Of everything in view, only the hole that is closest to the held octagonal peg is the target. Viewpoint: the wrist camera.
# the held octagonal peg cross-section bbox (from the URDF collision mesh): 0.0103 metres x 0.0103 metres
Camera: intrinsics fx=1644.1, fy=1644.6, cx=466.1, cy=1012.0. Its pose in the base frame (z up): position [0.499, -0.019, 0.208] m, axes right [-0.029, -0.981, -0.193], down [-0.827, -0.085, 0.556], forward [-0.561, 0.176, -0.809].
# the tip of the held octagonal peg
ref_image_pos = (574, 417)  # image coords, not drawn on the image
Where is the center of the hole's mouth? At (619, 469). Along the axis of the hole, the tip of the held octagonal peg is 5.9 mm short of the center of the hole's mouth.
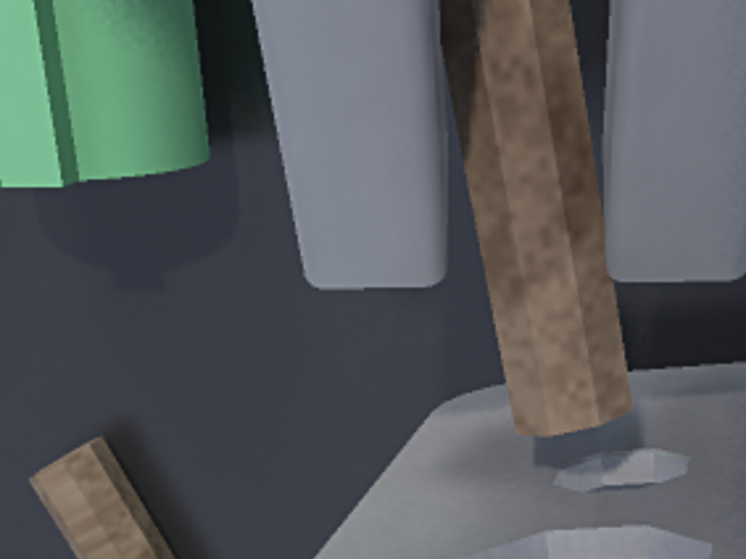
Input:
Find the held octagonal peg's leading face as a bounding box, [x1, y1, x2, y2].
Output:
[516, 399, 632, 435]
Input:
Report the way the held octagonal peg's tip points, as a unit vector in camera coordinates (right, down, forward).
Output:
[0.21, 0.83, 0.52]
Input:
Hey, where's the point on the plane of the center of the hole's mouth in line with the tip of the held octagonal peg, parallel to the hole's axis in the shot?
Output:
(579, 484)
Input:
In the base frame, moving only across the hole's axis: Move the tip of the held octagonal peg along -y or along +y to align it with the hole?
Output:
-y
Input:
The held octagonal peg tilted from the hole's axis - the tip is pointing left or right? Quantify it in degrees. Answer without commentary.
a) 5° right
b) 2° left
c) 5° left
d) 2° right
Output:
a
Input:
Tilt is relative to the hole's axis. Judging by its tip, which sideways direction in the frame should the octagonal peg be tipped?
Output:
Left
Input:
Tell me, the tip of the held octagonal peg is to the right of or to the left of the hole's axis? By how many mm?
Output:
4 mm left
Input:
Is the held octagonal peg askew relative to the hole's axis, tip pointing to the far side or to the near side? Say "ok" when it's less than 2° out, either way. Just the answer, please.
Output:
ok
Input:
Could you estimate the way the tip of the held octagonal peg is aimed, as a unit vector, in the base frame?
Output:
[-0.98, -0.19, 0.00]
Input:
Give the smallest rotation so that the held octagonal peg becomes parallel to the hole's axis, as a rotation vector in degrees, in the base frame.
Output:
[0, 0, -6]
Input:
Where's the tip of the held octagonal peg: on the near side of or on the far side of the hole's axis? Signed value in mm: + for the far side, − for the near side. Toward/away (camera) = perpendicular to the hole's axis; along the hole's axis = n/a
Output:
-3
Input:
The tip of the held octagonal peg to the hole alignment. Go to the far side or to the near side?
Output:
far side
